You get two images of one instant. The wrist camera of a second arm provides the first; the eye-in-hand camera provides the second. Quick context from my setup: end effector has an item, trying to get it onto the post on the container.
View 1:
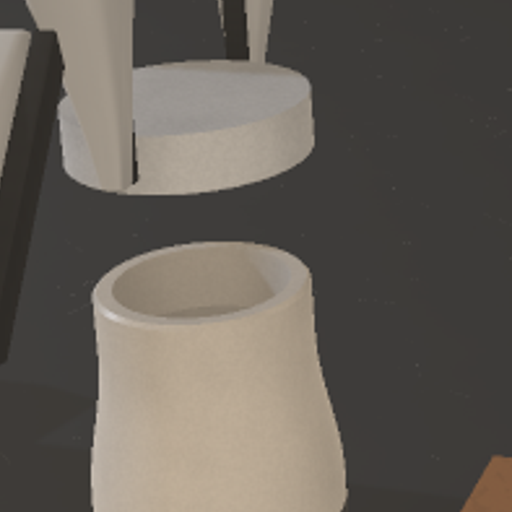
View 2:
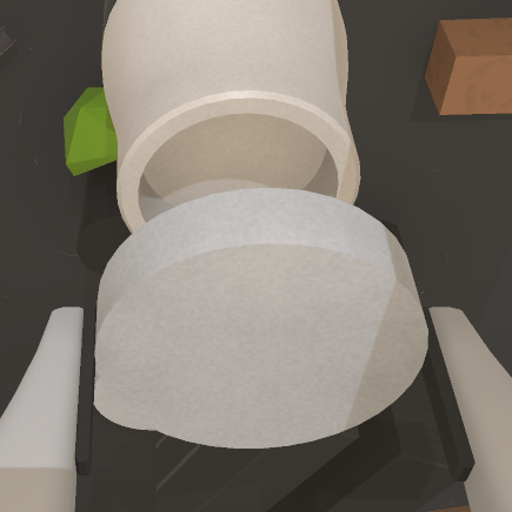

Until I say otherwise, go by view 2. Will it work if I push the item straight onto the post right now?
Yes. It's lined up and straight, so push it straight on.
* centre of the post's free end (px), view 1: (201, 280)
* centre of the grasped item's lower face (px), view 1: (189, 151)
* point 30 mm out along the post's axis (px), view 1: (188, 132)
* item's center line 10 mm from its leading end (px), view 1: (185, 101)
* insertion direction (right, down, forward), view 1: [0.07, 0.97, 0.22]
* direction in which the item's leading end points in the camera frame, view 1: [0.07, 0.97, 0.23]
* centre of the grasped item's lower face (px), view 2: (250, 303)
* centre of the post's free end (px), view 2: (236, 194)
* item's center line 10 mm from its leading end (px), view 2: (256, 353)
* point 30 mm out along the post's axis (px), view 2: (251, 323)
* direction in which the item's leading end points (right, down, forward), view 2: [0.06, -0.73, 0.69]
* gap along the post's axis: 26.1 mm
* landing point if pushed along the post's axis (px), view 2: (237, 193)
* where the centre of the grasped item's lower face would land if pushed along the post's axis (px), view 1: (200, 280)
